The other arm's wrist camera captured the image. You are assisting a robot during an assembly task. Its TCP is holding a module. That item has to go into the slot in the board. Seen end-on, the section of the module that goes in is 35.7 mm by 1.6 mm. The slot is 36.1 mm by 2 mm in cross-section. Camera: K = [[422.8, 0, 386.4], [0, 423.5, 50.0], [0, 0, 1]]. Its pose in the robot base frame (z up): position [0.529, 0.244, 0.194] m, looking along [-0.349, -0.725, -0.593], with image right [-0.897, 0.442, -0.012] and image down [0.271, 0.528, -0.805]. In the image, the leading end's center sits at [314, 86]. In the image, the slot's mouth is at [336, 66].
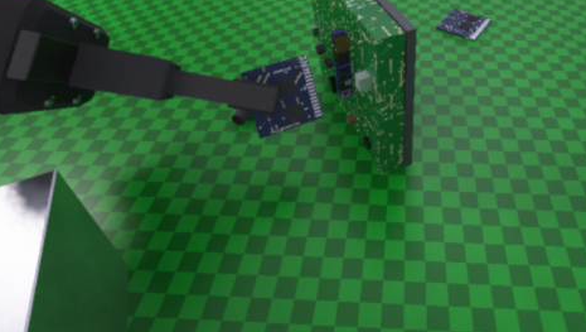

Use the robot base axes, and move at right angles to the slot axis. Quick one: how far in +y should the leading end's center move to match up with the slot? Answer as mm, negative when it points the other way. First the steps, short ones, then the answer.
Move down in the image ≈ -6.6 mm, along [0.00, 0.65, -0.76]
Move away from the camera ≈ -5.9 mm, along [0.00, -0.76, -0.65]
y: -6.6 × 0.65 + -5.9 × -0.76 = 0.2 mm
Answer: 0.2
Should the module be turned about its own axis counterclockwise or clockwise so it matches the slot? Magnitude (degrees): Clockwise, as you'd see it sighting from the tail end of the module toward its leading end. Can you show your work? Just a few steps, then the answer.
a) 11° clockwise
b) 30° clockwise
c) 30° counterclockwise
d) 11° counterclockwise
Across its leading end, its midline runs from [306, 54] to [323, 117]
Matched to the slot, that would run from [310, 59] to [318, 109]
So it's rolled about 30° counterclockwise
Answer: b
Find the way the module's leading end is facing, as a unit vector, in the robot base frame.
[-1.00, 0.00, 0.00]
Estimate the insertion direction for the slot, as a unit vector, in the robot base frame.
[-1.00, 0.00, 0.00]
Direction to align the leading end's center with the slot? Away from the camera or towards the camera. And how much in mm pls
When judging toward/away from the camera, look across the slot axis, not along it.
Can't tell exactly from this view: somewhere between 17.0 mm towards and 4.0 mm towards. I'd look again from closer, or from another side.
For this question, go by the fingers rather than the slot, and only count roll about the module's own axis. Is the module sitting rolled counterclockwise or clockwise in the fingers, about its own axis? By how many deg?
clockwise, 8°
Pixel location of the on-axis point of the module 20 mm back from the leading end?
[278, 97]
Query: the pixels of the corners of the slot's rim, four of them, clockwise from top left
[332, 38], [333, 40], [339, 92], [338, 90]
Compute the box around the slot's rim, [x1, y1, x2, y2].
[332, 38, 339, 92]
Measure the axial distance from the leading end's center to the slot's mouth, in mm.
13.1 mm
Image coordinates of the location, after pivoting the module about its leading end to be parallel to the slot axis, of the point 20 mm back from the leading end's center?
[278, 97]
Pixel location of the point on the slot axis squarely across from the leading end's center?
[313, 73]
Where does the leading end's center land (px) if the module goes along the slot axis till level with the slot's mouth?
[337, 78]
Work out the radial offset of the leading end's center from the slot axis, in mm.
8.8 mm
